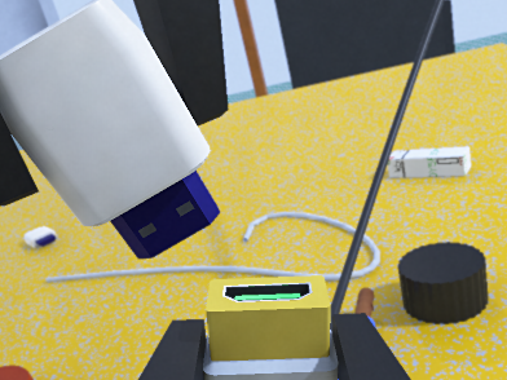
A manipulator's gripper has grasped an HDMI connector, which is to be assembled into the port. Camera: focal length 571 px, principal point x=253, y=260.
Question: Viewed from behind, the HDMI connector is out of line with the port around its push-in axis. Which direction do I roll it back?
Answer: Clockwise

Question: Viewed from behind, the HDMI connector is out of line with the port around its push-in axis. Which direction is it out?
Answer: Counterclockwise

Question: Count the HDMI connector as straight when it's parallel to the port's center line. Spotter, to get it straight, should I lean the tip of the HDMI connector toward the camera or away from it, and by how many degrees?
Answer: Toward the camera, 6°

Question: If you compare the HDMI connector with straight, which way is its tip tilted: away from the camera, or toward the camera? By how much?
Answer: Away from the camera, 6 degrees

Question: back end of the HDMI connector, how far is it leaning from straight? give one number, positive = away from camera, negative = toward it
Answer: -6°

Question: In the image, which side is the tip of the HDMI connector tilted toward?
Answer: Right

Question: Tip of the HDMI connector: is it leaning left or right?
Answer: Right.

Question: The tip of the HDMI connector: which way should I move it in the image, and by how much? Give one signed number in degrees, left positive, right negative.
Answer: 24°

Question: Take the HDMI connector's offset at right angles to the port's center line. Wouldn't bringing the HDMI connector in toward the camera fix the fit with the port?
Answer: No

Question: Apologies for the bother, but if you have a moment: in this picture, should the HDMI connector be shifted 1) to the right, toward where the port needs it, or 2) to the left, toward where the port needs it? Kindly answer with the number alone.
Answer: 1

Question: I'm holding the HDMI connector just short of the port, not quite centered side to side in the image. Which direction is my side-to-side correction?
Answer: Rightward.
